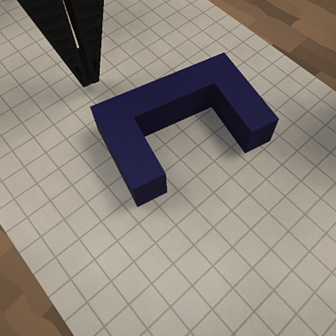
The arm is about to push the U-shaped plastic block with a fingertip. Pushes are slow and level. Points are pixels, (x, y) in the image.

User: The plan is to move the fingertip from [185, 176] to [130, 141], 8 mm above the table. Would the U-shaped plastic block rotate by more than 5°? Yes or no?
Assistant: Yes
